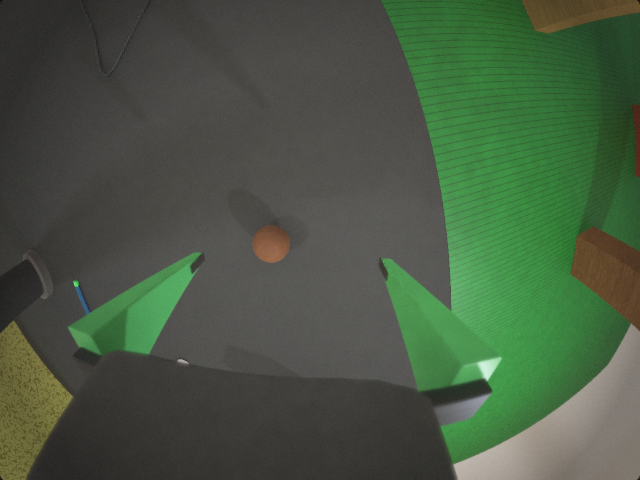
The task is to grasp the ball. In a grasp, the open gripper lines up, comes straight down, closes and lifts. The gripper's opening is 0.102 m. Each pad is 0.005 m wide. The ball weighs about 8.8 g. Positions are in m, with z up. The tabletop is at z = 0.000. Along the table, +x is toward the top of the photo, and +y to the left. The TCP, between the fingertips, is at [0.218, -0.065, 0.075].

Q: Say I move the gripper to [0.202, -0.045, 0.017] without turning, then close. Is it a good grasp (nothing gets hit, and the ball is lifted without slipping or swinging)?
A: Yes.

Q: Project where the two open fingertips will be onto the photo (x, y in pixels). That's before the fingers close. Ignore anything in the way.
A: [214, 243] and [336, 246]

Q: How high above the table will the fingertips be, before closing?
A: 0.017 m
